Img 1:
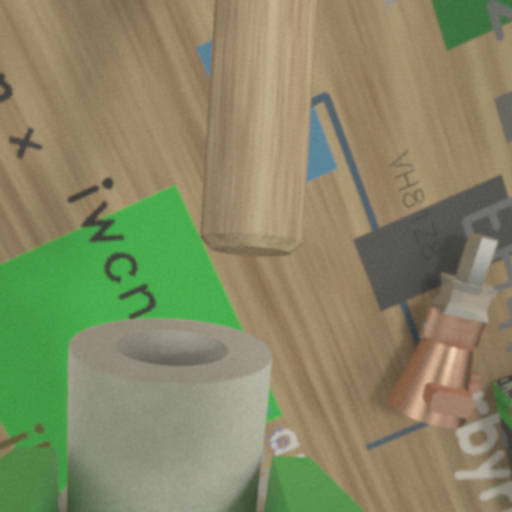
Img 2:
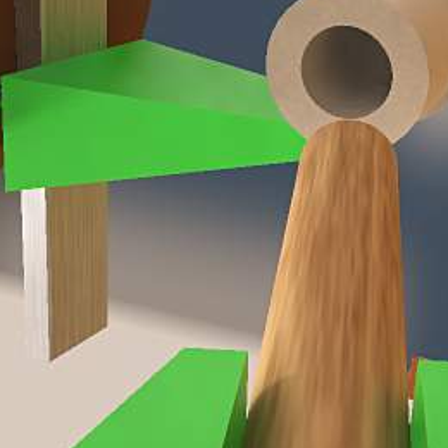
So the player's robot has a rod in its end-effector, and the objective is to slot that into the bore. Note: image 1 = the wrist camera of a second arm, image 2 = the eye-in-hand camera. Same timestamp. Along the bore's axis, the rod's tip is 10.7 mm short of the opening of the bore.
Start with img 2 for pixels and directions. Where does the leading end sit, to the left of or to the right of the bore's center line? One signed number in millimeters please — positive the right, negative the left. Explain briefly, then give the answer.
Leading end at x=349, y=162, bore at x=346, y=72
Gap along the axis ≈ 10.7 mm
Pushed straight in, it lands at x=373, y=138
Its miss has a component of 25.2 px to the right
Scale that way ≈ 7.13 px/mm
Offset = 25.2 / 7.13 = 3.5 mm
So: 3.5
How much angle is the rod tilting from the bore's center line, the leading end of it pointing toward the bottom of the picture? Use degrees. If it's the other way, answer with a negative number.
-2
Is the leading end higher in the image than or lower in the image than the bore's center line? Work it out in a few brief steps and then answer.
Leading end at x=349, y=162, bore at x=346, y=72
Gap along the axis ≈ 10.7 mm
Pushed straight in, it lands at x=373, y=138
Its miss has a component of 64.1 px toward the bottom of the picture
Scale that way ≈ 7.19 px/mm
Offset = 64.1 / 7.19 = 8.9 mm
So: Lower
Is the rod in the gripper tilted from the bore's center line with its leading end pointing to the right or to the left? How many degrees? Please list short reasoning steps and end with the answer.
Leading end at x=349, y=162
50 mm back along its center line: x=332, y=372
If it were straight, that would be at x=157, y=347
The difference has a component of 164.5 px to the right
At about 11.56 px/mm, that's 164.5 / 11.56 = 14.2 mm
Its back end leans asin(14.2 / 50) = 16° that way, so its leading end points to the left
So: Left, 16 degrees
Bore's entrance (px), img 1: x=172, y=346
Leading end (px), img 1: x=250, y=251
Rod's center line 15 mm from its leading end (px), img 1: x=258, y=124
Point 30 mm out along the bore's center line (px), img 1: x=188, y=65
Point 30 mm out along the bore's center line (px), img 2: x=257, y=135
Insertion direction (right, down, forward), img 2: [0.19, -0.30, 0.93]
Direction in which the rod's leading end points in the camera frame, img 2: [-0.09, -0.35, 0.93]
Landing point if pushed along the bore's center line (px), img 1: x=242, y=338
